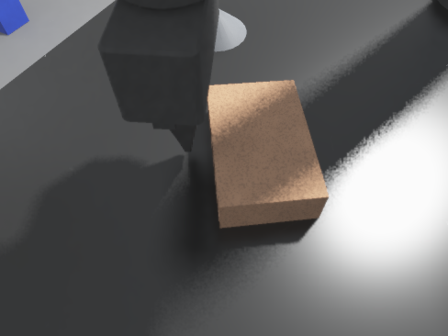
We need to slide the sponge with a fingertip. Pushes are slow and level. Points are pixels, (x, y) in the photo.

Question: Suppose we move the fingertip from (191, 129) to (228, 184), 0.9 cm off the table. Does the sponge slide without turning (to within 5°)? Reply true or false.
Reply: false
